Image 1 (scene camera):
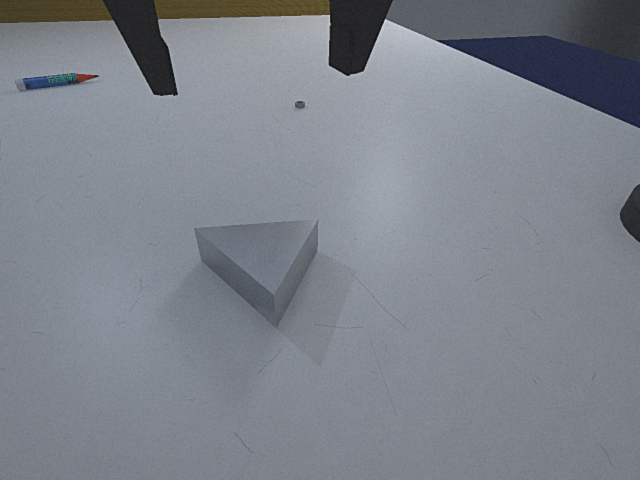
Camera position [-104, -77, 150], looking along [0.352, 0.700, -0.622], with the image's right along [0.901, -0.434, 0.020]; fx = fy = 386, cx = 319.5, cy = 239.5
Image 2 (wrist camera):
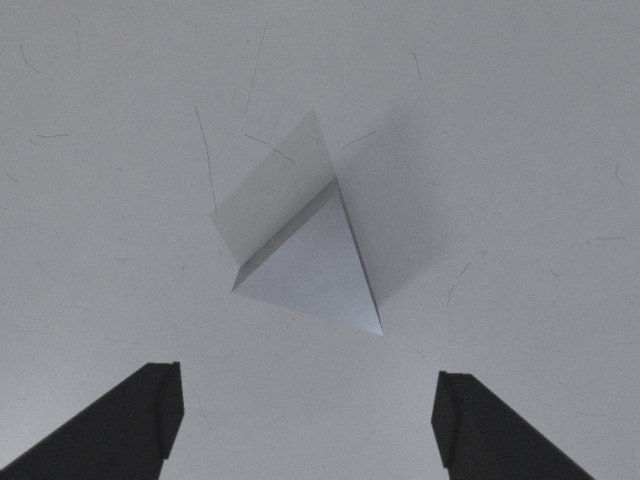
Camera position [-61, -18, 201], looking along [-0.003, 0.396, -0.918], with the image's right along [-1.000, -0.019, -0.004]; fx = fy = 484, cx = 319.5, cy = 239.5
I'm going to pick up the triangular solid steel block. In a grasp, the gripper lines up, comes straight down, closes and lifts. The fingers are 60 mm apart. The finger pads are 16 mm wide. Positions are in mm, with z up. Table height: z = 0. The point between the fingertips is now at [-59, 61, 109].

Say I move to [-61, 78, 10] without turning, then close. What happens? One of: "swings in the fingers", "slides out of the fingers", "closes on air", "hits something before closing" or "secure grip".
hits something before closing
